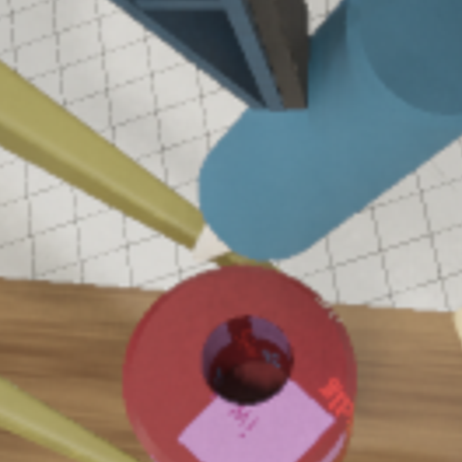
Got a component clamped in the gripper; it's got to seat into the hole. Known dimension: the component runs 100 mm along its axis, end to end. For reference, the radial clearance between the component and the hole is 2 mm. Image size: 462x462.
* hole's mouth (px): (247, 360)
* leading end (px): (198, 255)
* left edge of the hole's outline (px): (200, 359)
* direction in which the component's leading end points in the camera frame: [-0.38, 0.18, 0.91]
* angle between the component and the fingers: 22°
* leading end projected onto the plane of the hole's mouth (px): (202, 271)
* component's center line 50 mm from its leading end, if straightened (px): (167, 149)
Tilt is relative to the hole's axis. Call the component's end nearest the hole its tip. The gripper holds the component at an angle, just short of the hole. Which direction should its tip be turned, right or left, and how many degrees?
Right, 17 degrees
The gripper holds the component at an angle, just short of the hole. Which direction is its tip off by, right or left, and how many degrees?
Left, 17 degrees
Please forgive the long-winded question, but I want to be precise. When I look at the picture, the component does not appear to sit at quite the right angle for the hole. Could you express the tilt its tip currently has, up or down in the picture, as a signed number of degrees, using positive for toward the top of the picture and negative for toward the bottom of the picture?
+2°
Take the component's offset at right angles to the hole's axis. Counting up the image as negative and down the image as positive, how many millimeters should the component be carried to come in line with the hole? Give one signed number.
+13.7 mm
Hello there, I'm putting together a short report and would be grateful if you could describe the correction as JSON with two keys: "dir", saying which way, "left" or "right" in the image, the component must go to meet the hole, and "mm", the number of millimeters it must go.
{"dir": "right", "mm": 7.1}
